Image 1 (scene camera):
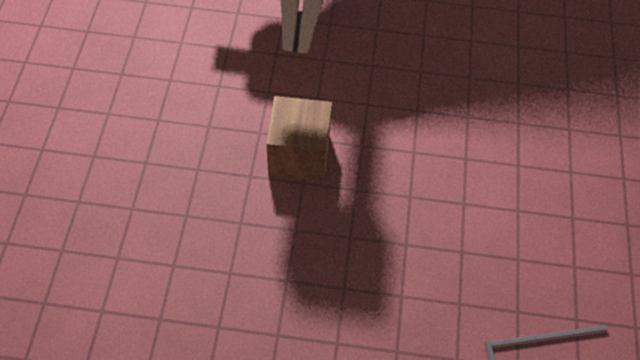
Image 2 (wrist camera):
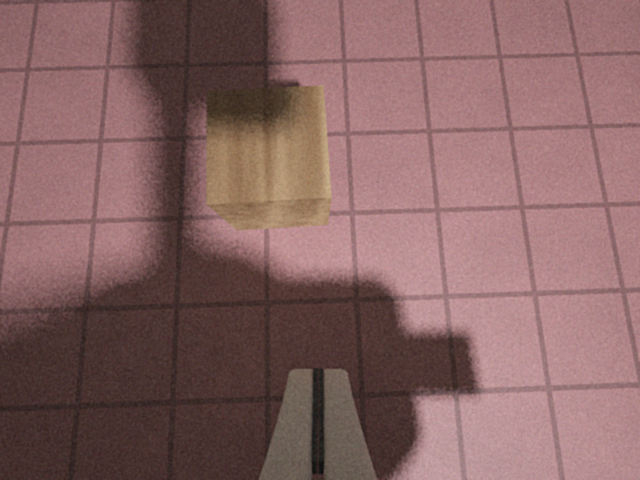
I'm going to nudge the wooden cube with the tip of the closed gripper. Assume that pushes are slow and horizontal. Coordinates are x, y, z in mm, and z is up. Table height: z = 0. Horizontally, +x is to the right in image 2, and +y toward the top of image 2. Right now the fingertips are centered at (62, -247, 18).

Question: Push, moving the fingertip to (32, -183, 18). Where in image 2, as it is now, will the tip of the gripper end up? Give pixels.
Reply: (223, 160)

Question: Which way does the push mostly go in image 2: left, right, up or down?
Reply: up

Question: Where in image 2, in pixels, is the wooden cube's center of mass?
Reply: (274, 166)

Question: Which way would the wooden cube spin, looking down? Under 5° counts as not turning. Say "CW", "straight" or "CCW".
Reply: CW
